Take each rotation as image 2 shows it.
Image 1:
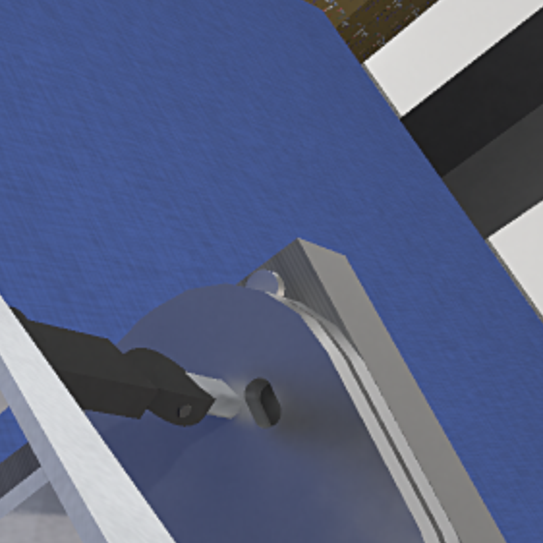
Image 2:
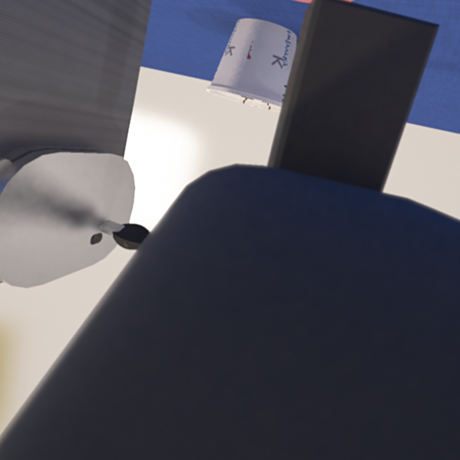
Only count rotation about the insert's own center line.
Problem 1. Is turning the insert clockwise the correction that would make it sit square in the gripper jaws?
yes

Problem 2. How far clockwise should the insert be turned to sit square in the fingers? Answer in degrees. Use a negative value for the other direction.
21

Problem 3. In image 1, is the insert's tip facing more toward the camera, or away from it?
away
